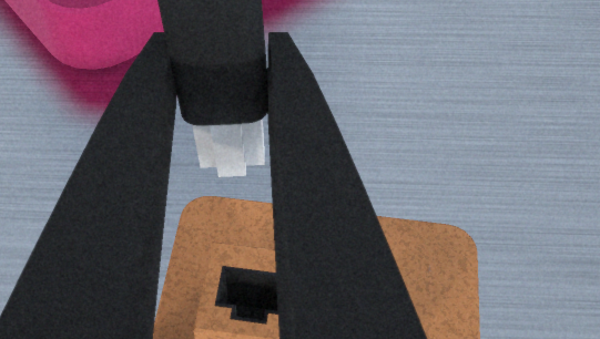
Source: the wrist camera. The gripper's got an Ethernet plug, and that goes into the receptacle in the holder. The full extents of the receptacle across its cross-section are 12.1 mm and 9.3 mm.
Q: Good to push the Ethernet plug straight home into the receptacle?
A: Not yet. Tilt the Ethernet plug's upper end 2.7° to the right, pivoting on its leading end. Roll it 9.4° clockwise, as seen from its upper end. Move the Ethernet plug 2.5 mm to the right and 15.9 mm toward the viewer. Then push it straight in.
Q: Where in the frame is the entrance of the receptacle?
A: (253, 290)
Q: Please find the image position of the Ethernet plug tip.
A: (232, 152)
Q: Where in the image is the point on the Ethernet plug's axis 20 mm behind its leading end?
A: (222, 79)
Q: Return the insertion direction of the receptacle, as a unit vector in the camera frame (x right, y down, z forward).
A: [0.03, 0.65, 0.76]
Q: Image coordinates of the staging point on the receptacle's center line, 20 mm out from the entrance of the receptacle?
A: (251, 236)
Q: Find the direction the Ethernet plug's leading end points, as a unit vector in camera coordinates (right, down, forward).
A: [0.08, 0.66, 0.75]
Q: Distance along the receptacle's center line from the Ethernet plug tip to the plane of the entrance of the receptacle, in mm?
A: 22.9 mm
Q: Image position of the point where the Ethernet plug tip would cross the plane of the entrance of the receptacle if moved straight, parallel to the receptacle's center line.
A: (236, 219)
